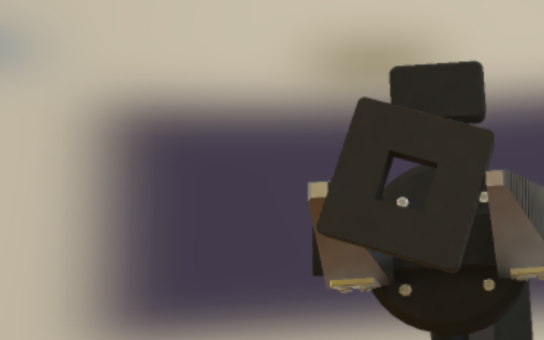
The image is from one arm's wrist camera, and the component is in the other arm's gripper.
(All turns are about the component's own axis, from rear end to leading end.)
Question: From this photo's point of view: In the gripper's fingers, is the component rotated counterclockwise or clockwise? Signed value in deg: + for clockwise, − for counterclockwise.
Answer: +19

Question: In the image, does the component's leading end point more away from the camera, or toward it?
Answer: Toward
